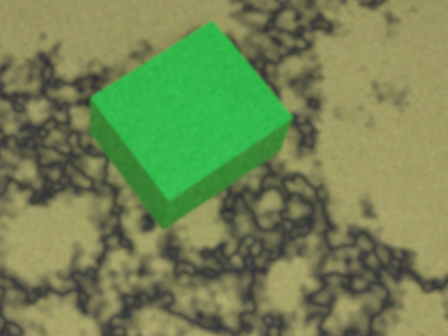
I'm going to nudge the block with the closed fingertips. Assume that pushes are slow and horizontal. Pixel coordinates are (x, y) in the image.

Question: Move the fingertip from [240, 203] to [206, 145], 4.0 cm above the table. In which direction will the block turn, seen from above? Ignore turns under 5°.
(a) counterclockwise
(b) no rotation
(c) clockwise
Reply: b
